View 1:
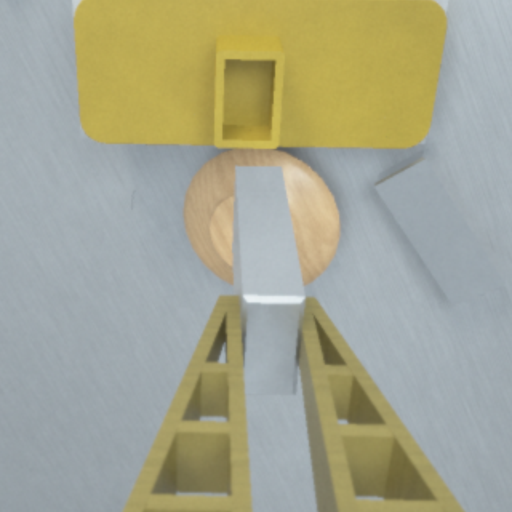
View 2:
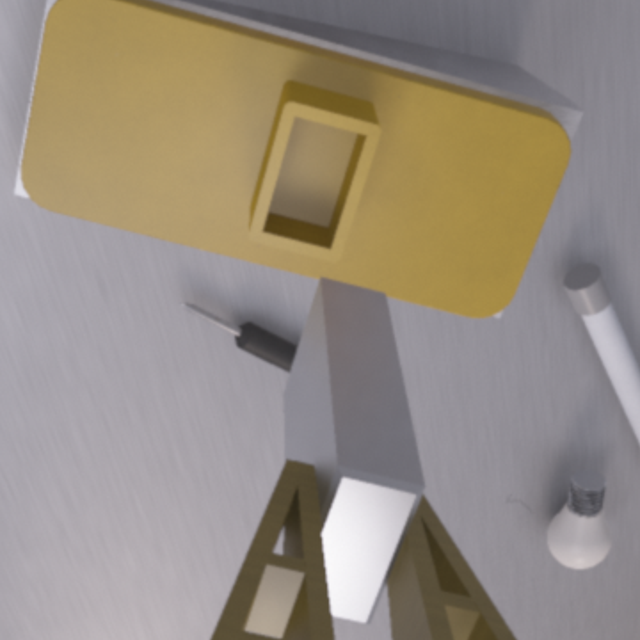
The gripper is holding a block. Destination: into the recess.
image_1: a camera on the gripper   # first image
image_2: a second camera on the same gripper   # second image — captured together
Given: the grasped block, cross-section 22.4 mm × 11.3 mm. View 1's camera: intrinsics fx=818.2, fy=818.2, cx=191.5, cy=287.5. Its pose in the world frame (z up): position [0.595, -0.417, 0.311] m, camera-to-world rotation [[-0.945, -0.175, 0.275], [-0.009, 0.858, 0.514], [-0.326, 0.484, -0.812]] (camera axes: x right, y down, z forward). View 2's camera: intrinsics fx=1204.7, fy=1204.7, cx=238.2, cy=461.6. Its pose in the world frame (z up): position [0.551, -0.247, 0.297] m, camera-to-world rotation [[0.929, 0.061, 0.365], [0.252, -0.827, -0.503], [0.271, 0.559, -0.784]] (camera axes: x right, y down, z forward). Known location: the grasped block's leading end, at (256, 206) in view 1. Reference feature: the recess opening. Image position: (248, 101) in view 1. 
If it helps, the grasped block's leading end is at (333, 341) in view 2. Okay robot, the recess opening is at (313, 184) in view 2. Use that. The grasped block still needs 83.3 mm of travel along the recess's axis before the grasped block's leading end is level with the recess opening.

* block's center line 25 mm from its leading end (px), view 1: (260, 254)
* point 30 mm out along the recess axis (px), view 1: (251, 132)
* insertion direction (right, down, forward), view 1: [0.02, -0.51, 0.86]
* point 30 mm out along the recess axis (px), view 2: (317, 230)
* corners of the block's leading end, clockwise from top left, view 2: (324, 280), (378, 294), (341, 399), (290, 387)
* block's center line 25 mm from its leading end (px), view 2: (340, 412)
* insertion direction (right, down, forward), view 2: [0.02, -0.51, 0.86]
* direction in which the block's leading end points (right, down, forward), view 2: [0.02, -0.51, 0.86]
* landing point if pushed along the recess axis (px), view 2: (317, 186)
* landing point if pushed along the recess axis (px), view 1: (245, 100)

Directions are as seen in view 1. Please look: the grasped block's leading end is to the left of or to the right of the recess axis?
left
